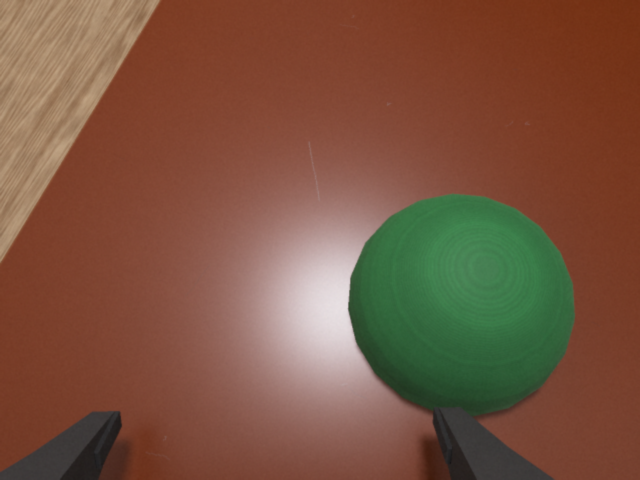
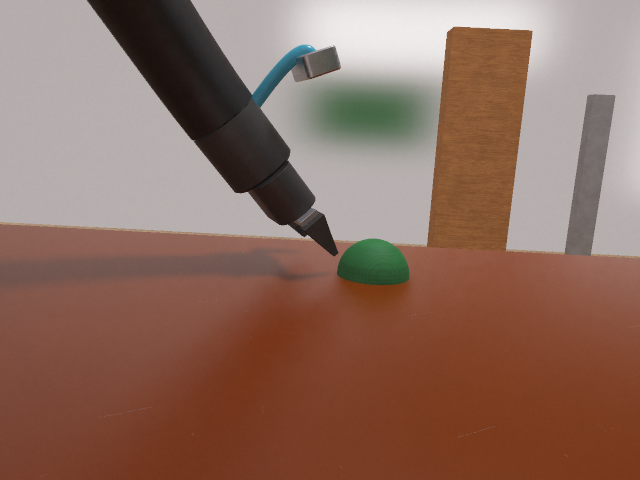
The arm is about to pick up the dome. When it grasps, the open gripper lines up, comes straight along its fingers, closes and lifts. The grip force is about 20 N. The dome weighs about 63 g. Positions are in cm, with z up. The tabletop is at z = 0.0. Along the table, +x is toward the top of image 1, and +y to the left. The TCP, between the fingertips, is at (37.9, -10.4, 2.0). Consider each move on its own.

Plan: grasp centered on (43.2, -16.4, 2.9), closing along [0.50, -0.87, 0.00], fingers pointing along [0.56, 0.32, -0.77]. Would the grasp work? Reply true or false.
false

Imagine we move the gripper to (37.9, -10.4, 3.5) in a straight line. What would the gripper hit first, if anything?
Nothing

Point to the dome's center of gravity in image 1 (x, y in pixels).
(466, 291)

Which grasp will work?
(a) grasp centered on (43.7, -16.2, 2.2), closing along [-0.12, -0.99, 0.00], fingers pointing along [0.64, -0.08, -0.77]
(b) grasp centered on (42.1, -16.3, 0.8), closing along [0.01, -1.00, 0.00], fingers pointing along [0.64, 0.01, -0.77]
(b)

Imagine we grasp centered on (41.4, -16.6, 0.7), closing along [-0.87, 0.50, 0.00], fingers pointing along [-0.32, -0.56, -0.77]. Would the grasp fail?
No

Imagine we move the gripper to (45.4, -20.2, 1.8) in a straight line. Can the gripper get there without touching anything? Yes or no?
No
